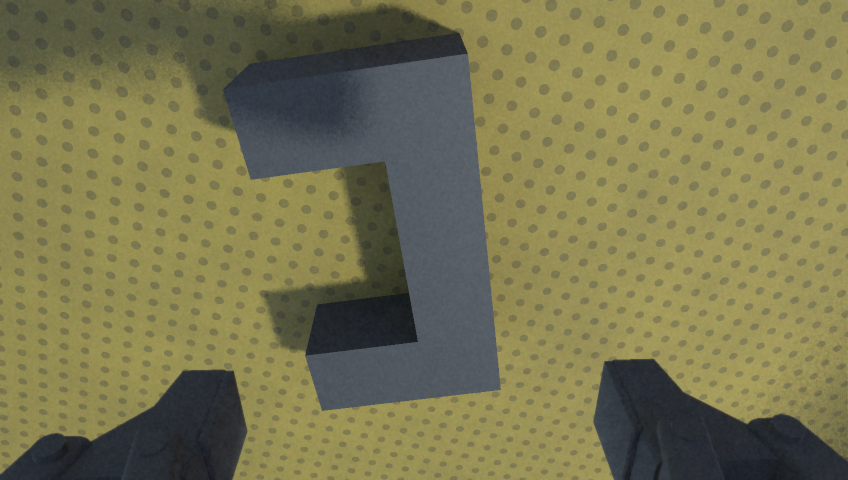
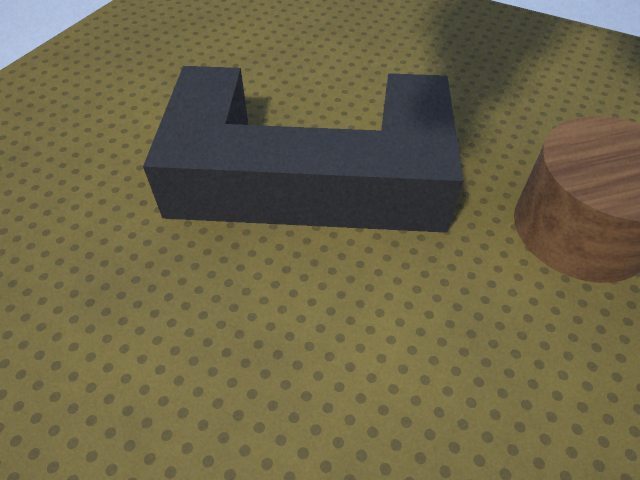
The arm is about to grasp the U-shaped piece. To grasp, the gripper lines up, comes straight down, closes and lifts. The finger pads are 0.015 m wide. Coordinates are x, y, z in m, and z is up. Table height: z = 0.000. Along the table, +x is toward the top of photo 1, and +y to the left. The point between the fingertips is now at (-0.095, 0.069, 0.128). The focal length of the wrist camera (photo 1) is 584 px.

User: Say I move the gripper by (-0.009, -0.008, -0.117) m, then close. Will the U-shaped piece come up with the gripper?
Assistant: Yes

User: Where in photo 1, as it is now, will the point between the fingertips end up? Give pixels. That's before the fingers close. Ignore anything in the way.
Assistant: (437, 183)

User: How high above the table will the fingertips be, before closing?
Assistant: 0.011 m

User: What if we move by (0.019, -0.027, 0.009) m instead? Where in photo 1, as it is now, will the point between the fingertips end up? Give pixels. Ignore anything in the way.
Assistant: (593, 347)

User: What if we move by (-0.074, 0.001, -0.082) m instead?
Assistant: (413, 384)

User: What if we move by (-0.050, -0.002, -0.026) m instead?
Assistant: (427, 465)

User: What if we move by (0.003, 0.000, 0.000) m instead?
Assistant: (420, 383)

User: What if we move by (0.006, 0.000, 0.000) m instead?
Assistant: (418, 371)

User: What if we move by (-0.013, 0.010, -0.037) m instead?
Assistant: (379, 329)

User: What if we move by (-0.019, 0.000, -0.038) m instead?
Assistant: (418, 343)
